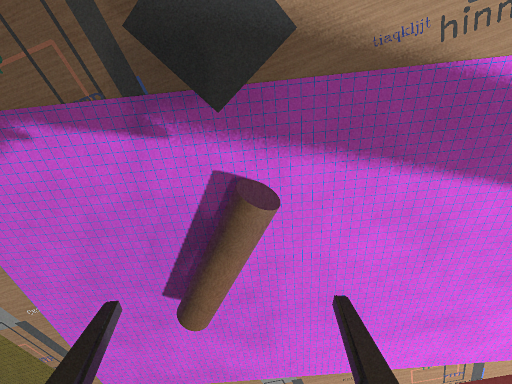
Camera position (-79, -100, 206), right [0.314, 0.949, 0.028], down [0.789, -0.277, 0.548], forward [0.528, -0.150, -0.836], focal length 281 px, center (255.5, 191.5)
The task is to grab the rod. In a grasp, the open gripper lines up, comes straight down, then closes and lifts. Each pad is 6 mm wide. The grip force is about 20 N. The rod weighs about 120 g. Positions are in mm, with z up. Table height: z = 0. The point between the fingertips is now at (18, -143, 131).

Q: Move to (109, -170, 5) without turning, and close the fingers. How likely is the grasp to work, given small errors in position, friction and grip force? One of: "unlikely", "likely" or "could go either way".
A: likely

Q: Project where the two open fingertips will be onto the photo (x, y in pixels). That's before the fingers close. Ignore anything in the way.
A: (196, 251) and (288, 249)

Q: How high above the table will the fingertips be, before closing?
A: 5 mm

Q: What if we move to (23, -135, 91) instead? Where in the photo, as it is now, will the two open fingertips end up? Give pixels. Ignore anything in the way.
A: (166, 242) and (330, 239)

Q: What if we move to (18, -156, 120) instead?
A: (106, 289) and (300, 284)
